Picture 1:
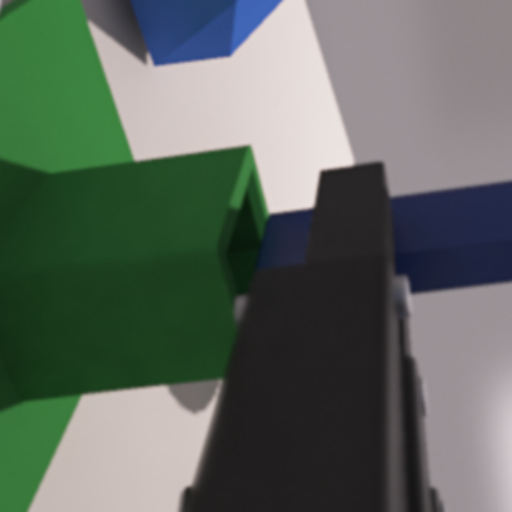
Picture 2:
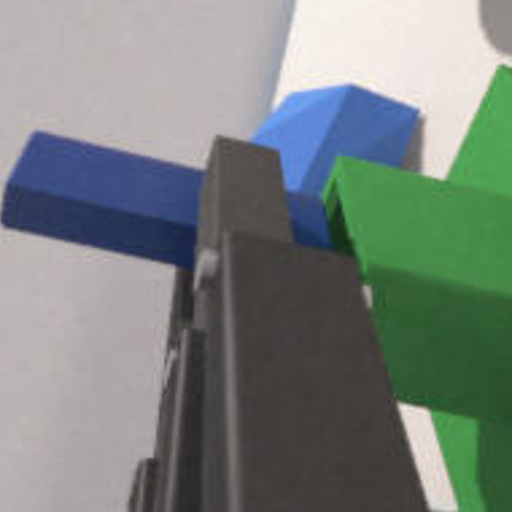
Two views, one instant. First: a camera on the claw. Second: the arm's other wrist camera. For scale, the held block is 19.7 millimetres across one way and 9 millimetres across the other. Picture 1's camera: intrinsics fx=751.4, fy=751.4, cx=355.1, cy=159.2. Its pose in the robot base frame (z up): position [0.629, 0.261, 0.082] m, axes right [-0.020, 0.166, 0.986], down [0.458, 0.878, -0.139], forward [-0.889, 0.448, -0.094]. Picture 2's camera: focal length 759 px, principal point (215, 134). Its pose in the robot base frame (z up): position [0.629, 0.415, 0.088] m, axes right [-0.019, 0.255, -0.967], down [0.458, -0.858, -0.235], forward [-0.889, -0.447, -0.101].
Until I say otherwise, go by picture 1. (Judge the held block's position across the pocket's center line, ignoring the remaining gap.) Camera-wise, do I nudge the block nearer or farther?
nearer

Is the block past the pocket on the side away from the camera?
Yes

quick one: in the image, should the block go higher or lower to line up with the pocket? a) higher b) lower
a
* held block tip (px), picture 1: (264, 260)
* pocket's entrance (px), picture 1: (252, 251)
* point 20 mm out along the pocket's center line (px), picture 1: (358, 237)
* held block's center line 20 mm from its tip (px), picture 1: (369, 247)
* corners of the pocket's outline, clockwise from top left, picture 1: (253, 178), (271, 247), (252, 333), (230, 256)
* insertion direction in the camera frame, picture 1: [-0.99, 0.14, 0.09]
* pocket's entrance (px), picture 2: (327, 261)
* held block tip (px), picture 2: (323, 246)
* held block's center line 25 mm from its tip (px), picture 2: (194, 216)
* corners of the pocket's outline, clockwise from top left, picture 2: (332, 188), (352, 272), (321, 343), (307, 252)
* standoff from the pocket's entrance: 0.002 m
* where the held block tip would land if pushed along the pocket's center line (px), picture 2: (331, 248)
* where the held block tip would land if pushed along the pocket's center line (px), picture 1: (256, 261)

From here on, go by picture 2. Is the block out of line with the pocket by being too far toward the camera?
Yes

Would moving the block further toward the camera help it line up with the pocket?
No
